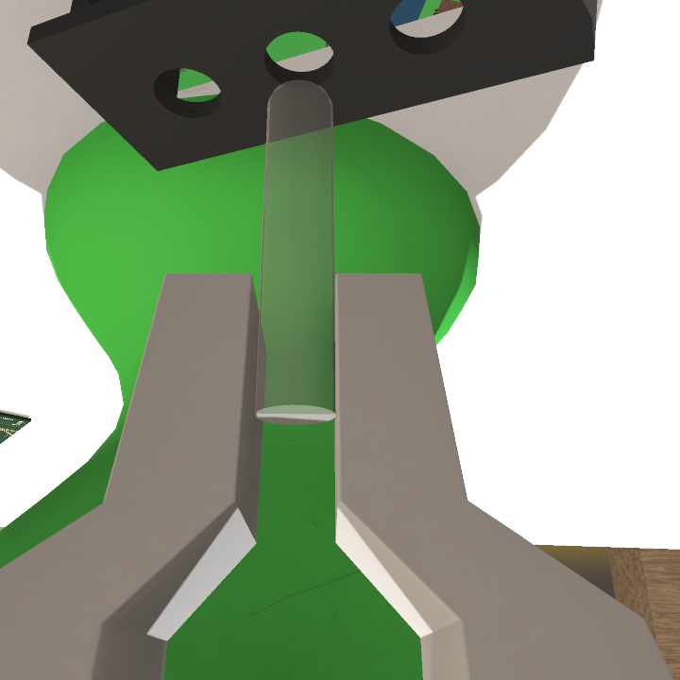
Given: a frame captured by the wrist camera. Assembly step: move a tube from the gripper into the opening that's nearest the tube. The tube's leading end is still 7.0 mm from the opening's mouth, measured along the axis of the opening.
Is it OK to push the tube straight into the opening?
Yes. It's lined up and straight, so slide it straight in.
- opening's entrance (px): [299, 61]
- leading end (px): [300, 102]
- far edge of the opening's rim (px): [299, 88]
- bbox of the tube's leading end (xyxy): [271, 79, 329, 122]
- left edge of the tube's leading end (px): [271, 100]
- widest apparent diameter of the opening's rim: 71 px
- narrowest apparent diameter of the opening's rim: 56 px
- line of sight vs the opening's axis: 44 degrees
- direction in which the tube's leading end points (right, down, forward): [-0.01, -0.93, 0.37]
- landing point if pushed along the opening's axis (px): [301, 60]
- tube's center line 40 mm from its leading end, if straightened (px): [294, 406]
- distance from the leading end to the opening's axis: 0.3 mm
